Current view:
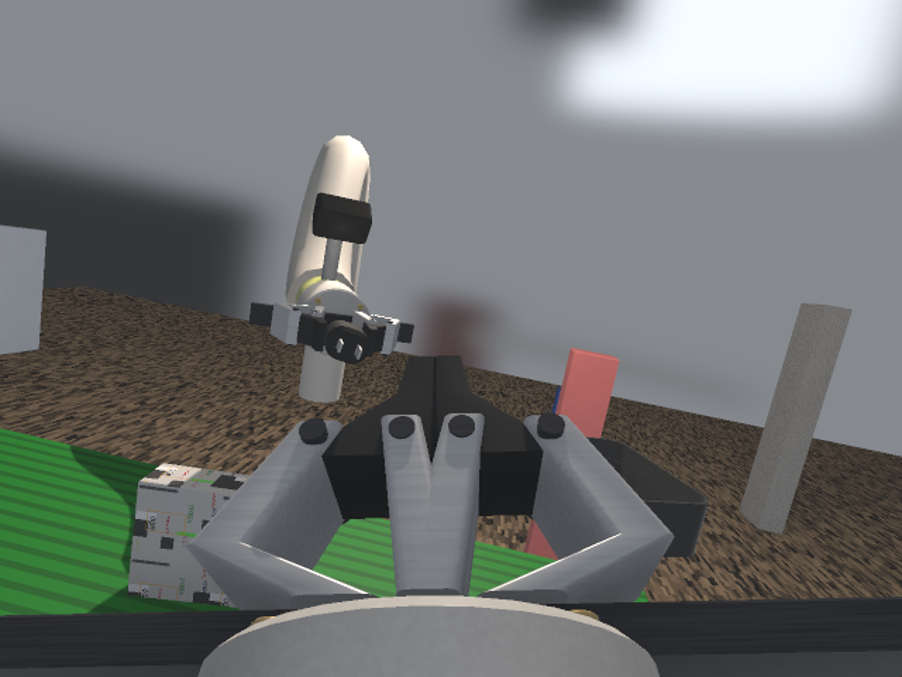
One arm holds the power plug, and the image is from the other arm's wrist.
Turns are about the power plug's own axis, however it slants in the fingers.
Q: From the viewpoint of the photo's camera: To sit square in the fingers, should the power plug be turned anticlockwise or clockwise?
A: Anticlockwise
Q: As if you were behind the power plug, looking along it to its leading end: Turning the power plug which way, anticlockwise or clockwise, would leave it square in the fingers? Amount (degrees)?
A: 12.6° clockwise
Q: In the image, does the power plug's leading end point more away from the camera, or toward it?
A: Toward
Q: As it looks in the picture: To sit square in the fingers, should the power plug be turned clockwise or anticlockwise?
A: Anticlockwise
